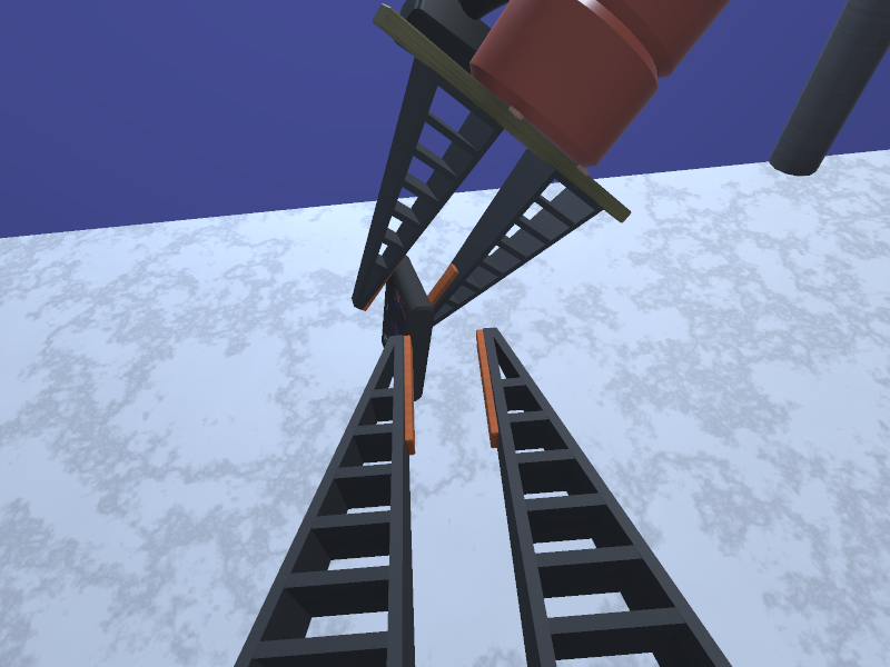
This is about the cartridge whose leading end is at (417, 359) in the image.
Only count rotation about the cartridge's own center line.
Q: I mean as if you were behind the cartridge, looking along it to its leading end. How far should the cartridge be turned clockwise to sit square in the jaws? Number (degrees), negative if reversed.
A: -30
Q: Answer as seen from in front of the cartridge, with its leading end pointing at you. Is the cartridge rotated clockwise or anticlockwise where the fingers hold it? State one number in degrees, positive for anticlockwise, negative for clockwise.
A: 30
